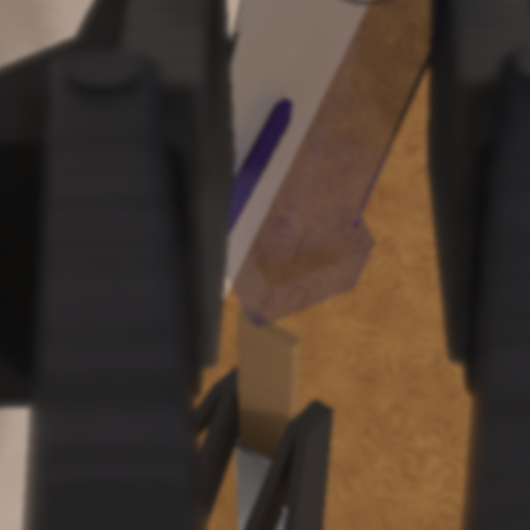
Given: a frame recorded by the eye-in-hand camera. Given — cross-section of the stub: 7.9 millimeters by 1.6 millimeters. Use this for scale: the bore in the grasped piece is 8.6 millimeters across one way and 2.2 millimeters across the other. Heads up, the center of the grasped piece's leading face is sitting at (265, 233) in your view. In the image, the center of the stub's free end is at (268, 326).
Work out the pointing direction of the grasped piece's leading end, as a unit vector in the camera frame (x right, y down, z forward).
[-0.22, 0.51, 0.83]
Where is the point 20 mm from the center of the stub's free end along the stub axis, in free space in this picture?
(268, 237)
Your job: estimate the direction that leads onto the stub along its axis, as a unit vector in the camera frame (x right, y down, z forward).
[-0.07, 0.58, 0.81]
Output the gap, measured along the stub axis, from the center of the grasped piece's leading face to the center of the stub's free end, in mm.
30
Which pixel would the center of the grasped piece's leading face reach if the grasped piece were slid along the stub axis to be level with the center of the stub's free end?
(264, 370)
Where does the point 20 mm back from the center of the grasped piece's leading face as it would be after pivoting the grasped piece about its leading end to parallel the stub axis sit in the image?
(266, 114)
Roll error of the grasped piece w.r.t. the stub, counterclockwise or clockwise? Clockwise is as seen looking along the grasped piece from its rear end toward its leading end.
clockwise
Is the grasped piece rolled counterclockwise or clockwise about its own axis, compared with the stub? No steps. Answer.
clockwise
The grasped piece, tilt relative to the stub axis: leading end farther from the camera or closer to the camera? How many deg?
4° farther
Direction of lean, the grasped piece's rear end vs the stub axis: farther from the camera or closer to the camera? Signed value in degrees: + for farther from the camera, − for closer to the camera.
-4
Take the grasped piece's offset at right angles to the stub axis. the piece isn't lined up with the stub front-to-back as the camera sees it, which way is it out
forward, toward the camera
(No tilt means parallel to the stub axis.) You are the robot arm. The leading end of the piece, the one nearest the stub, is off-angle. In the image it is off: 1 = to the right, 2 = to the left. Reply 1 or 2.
2
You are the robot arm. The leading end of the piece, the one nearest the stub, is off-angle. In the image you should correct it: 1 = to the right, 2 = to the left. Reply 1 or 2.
1
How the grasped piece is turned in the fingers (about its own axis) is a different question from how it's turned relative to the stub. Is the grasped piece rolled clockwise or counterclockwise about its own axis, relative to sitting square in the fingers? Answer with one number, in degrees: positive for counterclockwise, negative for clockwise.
+27
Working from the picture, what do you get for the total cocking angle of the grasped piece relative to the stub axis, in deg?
10
